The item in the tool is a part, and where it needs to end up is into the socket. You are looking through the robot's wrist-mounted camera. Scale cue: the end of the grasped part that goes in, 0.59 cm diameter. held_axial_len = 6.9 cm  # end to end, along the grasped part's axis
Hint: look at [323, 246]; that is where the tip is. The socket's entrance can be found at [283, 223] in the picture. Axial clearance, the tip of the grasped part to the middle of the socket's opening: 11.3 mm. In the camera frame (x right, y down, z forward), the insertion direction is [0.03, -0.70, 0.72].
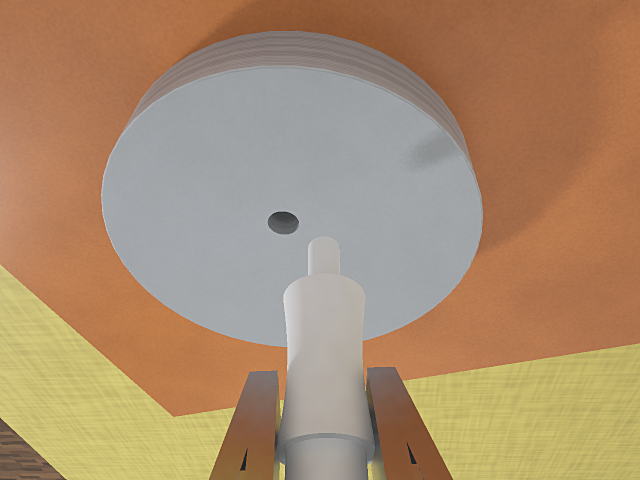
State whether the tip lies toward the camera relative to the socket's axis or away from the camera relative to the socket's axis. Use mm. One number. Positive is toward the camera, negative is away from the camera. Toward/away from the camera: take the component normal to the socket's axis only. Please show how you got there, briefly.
Tip at [323, 246], socket at [283, 223]
Gap along the axis ≈ 11.3 mm
Pushed straight in, it lands at [325, 208]
Its miss has a component of 18.4 px toward the camera
Scale that way ≈ 3.54 px/mm
Offset = 18.4 / 3.54 = 5.2 mm
Answer: 5.2
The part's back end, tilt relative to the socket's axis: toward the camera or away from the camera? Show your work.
If it were straight, the part would be seen about 45° from end-on
It's seen about 47° from end-on
Its back end leans 47 - 45 = 2° away from the camera, so its tip points toward the camera
Answer: Away
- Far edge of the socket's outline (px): [282, 234]
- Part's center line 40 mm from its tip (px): [326, 457]
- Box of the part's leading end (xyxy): [308, 235, 339, 256]
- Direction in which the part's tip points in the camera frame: [0.00, -0.73, 0.69]
